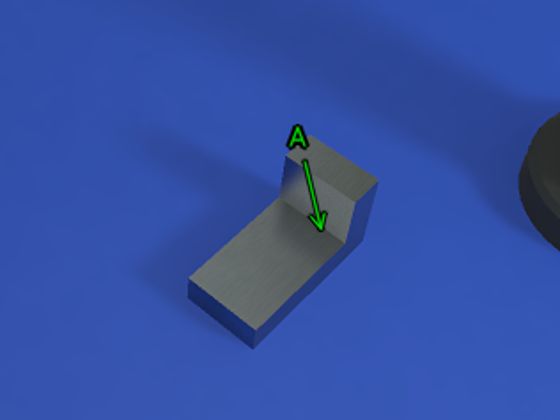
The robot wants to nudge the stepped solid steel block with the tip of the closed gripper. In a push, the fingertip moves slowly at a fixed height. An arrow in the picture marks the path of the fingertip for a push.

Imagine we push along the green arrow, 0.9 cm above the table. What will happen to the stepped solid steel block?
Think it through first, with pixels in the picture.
The push goes from [304, 161] to [320, 228].
In the picture, it goes mostly down.
The center of mass is at [292, 238]. Projected to the push's height, it's at [291, 245].
The push's line passes right of the center of mass.
Pushing down, right of the center of mass, turns it clockwise.
Answer: It slides, and turns clockwise by about 15° (seen from above).
